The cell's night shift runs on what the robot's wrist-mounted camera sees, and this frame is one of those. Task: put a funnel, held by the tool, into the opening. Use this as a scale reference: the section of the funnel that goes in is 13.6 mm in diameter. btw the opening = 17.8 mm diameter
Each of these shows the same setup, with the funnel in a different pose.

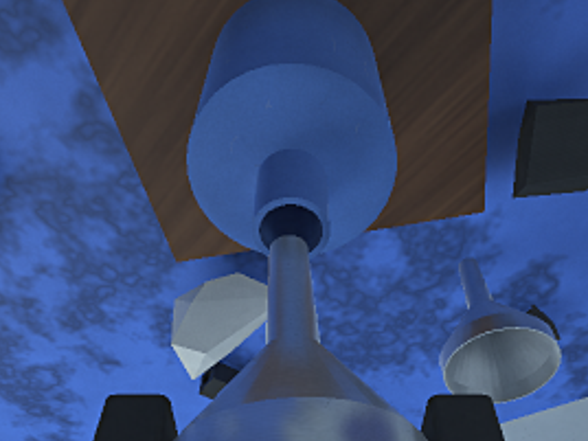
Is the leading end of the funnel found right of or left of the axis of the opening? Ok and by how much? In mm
0.5 mm left
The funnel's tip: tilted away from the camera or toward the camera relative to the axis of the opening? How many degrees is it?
4 degrees toward
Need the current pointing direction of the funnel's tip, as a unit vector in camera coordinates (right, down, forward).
[-0.04, -0.77, 0.64]

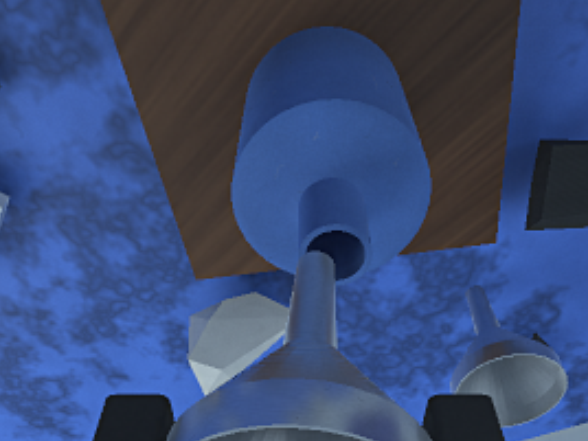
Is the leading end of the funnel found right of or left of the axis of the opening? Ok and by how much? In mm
5.8 mm left
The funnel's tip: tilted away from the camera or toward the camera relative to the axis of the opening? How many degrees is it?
0 degrees
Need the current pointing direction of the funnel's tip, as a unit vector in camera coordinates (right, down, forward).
[0.07, -0.70, 0.72]

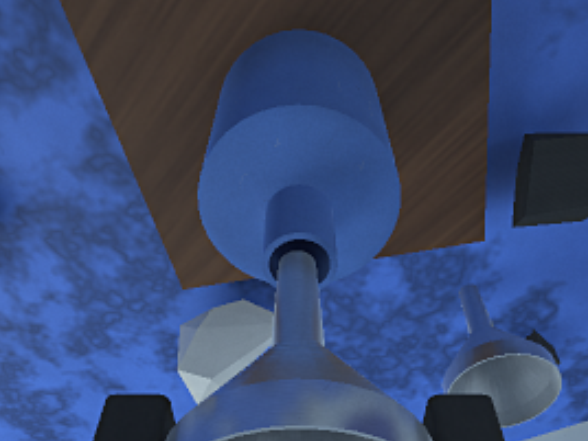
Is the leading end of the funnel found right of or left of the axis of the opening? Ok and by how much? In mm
0.7 mm left
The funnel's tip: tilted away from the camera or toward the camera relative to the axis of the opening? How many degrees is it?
0 degrees
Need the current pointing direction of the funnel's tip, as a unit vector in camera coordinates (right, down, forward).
[-0.01, -0.70, 0.72]

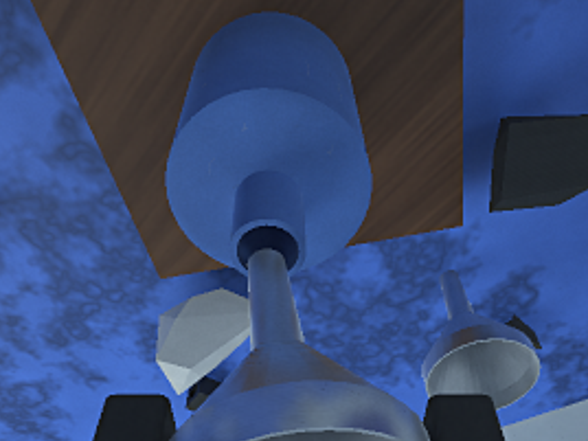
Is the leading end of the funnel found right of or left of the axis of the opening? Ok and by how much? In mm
0.4 mm left
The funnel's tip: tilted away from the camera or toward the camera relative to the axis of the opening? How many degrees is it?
0 degrees
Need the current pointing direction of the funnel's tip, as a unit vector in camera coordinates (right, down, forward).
[-0.13, -0.70, 0.70]

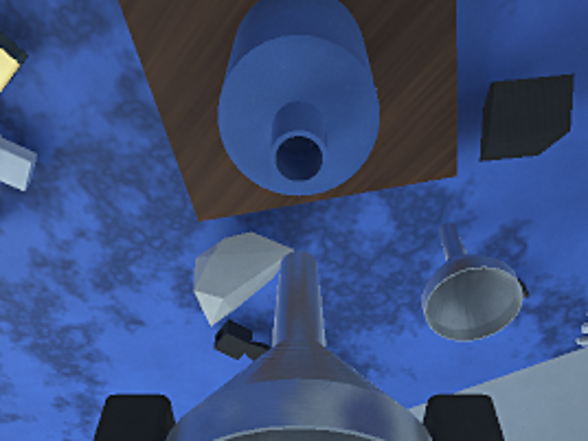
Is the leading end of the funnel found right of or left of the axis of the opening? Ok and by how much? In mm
0.0 mm
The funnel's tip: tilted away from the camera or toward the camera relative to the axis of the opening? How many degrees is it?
0 degrees
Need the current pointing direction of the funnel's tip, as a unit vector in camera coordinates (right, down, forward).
[0.00, -0.70, 0.72]

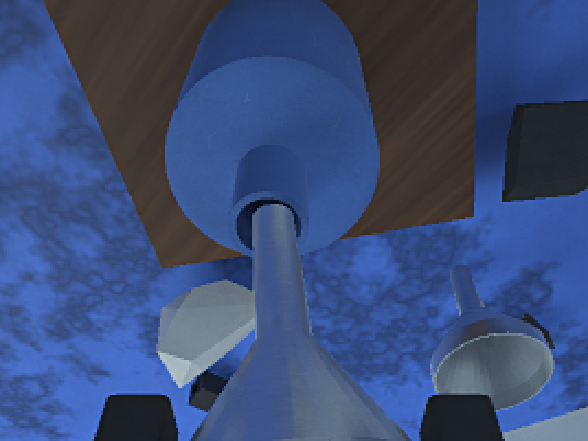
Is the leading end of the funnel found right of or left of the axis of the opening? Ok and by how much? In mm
1.0 mm right
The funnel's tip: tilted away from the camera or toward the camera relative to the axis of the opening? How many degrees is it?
18 degrees toward
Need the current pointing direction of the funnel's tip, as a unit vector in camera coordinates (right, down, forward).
[-0.09, -0.89, 0.45]

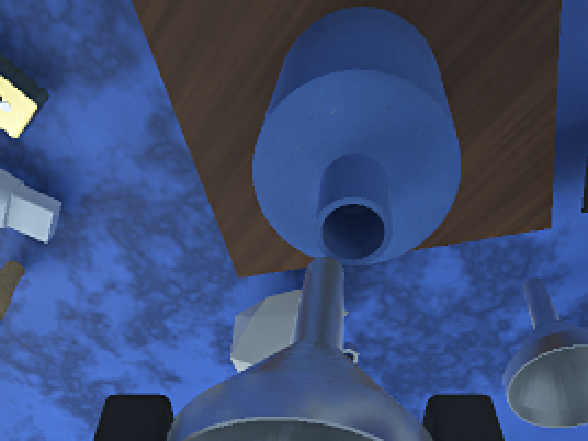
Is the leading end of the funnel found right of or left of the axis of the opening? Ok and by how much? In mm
7.1 mm left
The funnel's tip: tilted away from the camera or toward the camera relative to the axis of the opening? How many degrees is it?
1 degree away
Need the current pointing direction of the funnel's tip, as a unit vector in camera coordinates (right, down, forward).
[0.10, -0.67, 0.74]

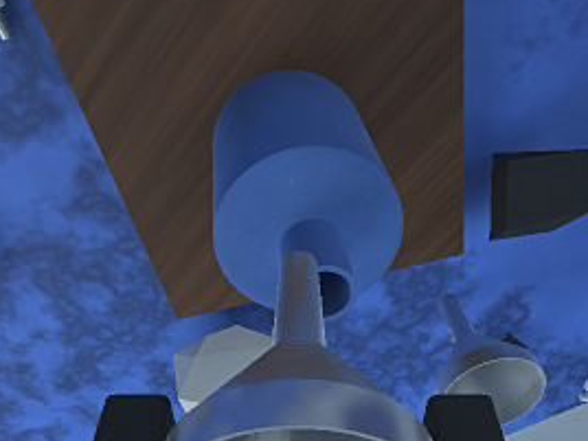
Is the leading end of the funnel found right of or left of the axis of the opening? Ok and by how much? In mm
5.1 mm left
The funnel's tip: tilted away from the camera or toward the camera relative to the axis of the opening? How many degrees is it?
0 degrees
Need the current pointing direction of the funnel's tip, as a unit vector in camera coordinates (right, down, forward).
[0.00, -0.70, 0.72]
